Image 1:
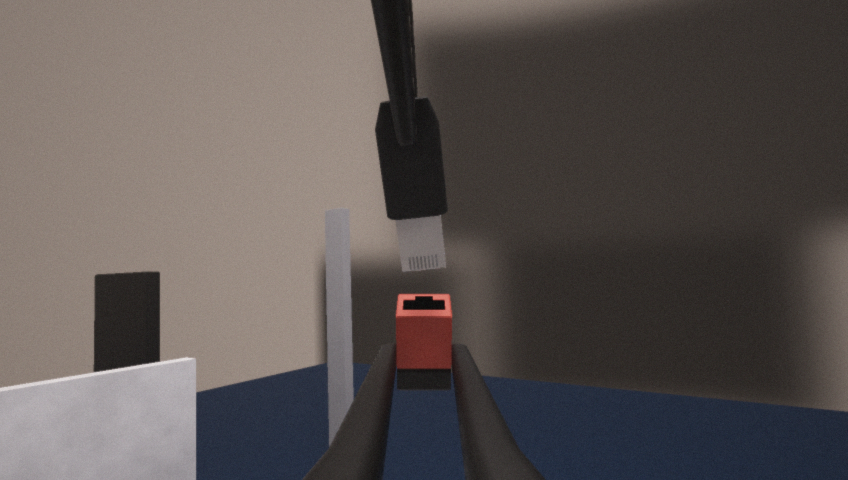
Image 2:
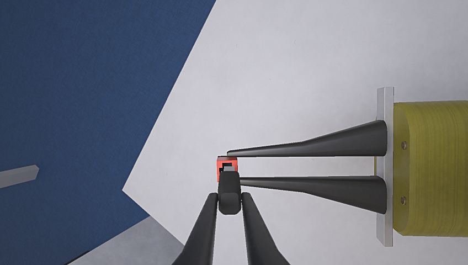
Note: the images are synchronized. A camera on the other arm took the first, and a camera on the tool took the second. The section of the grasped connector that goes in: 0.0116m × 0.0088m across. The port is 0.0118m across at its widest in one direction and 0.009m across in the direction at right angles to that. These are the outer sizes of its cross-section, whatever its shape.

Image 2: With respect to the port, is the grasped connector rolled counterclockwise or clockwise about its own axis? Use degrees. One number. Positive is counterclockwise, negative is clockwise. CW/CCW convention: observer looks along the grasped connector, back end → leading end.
-0.4
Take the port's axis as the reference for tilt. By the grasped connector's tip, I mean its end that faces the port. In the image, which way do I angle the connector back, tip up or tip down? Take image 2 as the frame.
Tip down
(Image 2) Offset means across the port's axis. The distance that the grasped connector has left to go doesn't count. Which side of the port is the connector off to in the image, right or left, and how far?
Right, 1.4 mm
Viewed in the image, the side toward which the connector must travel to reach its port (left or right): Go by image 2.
Left
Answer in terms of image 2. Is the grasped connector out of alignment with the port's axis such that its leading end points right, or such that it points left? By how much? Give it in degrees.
left, 0.2°
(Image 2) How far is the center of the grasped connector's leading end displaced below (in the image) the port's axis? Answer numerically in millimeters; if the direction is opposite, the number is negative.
-0.2
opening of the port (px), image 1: [423, 304]
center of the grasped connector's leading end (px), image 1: [424, 265]
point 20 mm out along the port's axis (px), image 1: [423, 236]
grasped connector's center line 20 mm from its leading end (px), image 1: [415, 193]
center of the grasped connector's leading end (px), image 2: [229, 174]
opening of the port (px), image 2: [227, 171]
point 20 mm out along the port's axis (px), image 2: [227, 177]
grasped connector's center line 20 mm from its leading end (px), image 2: [229, 186]
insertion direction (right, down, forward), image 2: [-0.02, -0.06, 1.00]
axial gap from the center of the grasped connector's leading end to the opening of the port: 12.3 mm
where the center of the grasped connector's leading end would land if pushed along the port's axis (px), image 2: [229, 171]
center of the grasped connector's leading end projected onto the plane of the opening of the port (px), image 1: [424, 306]
